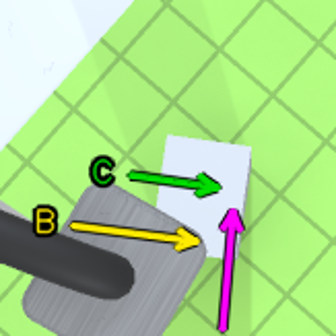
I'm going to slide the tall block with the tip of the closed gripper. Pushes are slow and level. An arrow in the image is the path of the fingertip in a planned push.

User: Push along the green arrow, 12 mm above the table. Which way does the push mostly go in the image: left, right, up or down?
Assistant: right

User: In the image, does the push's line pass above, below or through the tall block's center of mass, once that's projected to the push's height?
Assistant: Above it

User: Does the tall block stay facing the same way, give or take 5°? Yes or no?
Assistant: No
